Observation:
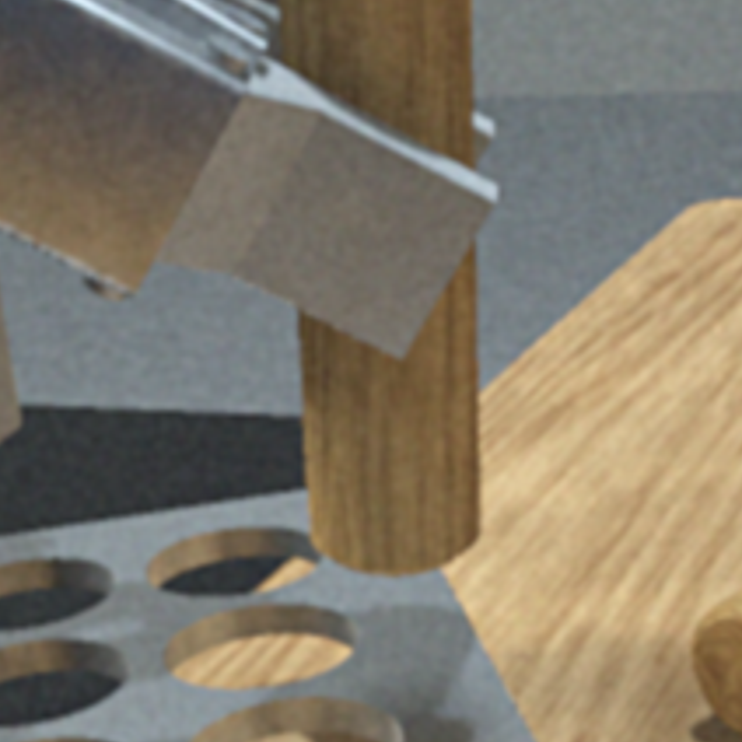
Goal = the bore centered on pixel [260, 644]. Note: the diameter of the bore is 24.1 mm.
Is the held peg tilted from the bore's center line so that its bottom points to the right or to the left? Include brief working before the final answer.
Bottom at (396, 542)
50 mm back along its center line: (380, 133)
If it were straight, that would be at (353, 124)
The difference has a component of 23.4 px to the right
At about 9.16 px/mm, that's 23.4 / 9.16 = 2.6 mm
Its top leans asin(2.6 / 50) = 3° that way, so its bottom points to the left
Answer: left

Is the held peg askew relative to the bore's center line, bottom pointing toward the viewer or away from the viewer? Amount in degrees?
away, 6°

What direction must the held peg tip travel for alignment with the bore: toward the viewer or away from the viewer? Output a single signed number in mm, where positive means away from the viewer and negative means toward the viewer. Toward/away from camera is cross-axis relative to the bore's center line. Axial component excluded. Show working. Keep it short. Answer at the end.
Bottom at (396, 542), bore at (260, 644)
Gap along the axis ≈ 11.6 mm
Pushed straight in, it lands at (405, 630)
Its miss has a component of 2.8 px toward the viewer
Scale that way ≈ 3.43 px/mm
Offset = 2.8 / 3.43 = 0.8 mm
Answer: 0.8

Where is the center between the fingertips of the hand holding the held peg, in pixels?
(449, 235)

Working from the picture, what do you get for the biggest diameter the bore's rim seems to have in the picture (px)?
199 px

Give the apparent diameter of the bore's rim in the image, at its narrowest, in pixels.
82 px

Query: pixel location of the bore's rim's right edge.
(359, 632)

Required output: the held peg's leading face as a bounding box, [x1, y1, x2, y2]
[325, 509, 467, 576]

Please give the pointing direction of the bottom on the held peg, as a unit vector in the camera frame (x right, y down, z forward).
[0.05, 0.89, 0.46]

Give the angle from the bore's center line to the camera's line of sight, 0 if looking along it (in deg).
66°
